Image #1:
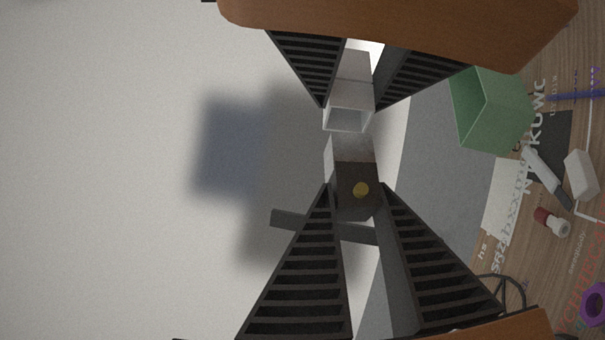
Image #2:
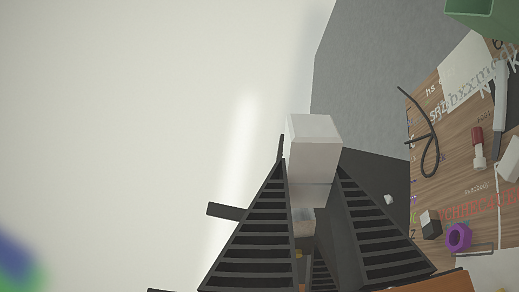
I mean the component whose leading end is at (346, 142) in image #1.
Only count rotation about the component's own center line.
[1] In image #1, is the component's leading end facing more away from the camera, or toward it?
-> away
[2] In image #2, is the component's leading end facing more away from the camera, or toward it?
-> toward
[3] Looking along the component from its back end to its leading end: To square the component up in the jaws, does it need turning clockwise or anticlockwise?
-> anticlockwise
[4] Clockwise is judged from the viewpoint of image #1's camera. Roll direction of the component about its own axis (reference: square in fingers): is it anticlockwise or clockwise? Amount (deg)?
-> 5° clockwise
